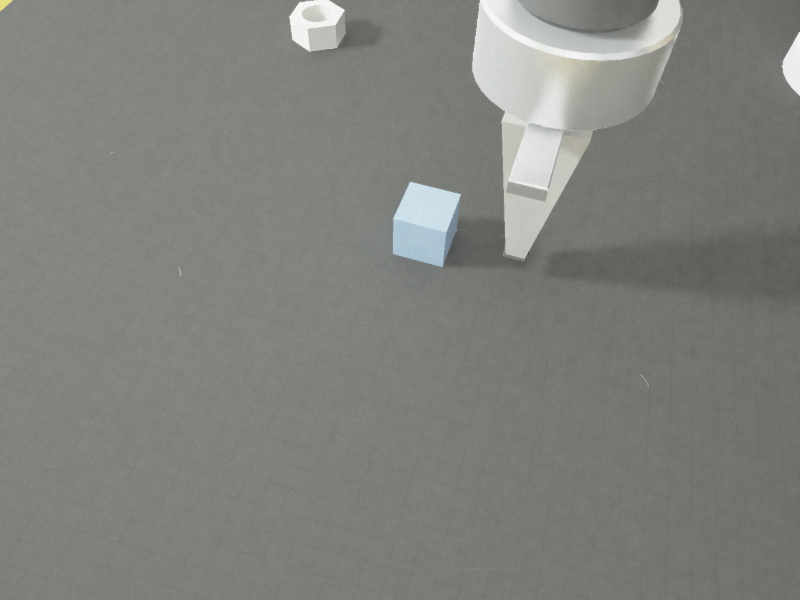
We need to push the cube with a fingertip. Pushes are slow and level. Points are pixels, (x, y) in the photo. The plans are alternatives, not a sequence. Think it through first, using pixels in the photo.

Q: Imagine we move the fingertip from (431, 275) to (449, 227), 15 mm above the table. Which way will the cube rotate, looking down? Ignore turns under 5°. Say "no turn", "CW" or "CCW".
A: Center of mass: (426, 224)
Looking along the push, its line passes 12 mm right of the center of mass.
Pushing on the right turns it counterclockwise.
Answer: CCW

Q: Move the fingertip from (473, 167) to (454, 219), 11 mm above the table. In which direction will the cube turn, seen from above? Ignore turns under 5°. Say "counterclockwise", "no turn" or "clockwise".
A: Center of mass: (426, 224)
Looking along the push, its line passes 12 mm left of the center of mass.
Pushing on the left turns it clockwise.
Answer: clockwise
